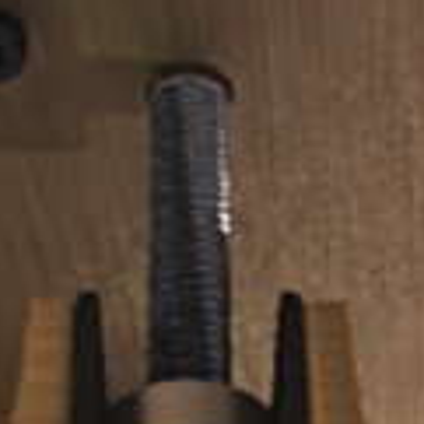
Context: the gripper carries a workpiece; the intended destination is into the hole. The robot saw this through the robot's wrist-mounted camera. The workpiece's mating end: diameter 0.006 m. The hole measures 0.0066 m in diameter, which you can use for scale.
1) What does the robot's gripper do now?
It's lined up and straight, so slide it straight in.
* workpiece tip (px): [189, 102]
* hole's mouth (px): [189, 93]
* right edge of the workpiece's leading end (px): [228, 102]
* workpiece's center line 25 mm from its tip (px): [189, 384]
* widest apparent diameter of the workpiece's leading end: 79 px
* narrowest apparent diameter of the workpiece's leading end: 54 px
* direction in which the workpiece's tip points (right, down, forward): [0.00, -0.86, 0.51]
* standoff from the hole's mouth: 0.0011 m
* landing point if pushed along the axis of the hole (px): [189, 91]
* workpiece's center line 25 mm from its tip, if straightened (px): [189, 384]
